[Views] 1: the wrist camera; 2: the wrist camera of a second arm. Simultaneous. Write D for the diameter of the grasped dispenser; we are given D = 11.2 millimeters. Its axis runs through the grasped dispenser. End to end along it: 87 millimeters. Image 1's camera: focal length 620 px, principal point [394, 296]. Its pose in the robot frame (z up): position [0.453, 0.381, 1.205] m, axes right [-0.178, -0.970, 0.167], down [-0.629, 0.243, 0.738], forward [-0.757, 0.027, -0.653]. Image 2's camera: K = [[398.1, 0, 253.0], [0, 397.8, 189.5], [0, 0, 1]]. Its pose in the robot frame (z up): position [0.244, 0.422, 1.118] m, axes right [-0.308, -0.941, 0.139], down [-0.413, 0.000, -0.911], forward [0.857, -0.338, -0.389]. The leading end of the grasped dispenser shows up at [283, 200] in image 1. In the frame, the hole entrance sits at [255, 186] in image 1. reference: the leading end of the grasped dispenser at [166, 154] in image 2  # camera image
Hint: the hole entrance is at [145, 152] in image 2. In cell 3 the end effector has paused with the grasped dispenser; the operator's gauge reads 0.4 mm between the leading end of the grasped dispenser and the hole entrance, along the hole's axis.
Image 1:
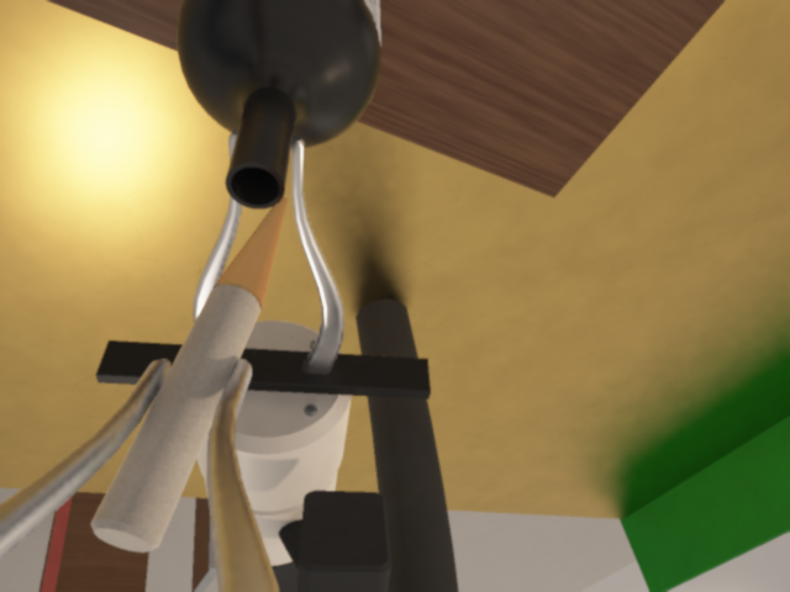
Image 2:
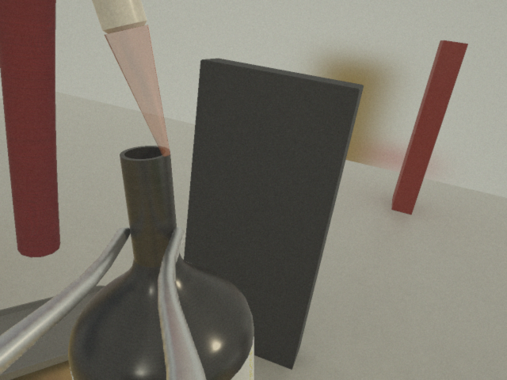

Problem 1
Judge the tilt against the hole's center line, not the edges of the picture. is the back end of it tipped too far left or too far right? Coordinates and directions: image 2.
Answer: left
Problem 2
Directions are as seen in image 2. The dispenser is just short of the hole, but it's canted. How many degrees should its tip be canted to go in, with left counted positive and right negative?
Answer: +12°
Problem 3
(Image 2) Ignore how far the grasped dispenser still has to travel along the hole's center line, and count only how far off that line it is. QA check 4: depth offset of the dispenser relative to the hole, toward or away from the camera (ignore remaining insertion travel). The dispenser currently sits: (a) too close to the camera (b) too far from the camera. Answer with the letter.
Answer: a
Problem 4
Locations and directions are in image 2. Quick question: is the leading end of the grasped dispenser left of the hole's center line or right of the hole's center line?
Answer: Right
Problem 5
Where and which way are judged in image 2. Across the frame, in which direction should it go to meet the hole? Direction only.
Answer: left
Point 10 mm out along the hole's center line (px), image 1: [250, 212]
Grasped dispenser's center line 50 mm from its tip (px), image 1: [209, 357]
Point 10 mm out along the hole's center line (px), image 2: [141, 119]
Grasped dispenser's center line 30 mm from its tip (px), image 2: [131, 47]
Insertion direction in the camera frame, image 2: [0.00, 0.92, 0.39]
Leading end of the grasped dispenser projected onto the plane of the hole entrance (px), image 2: [166, 156]
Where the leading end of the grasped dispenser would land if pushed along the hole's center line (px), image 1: [283, 199]
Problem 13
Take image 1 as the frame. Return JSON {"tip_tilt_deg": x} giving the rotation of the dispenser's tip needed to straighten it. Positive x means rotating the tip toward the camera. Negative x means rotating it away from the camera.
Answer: {"tip_tilt_deg": -4}
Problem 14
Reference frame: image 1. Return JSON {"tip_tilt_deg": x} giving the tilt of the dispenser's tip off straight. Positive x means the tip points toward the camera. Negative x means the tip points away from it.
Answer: {"tip_tilt_deg": 4}
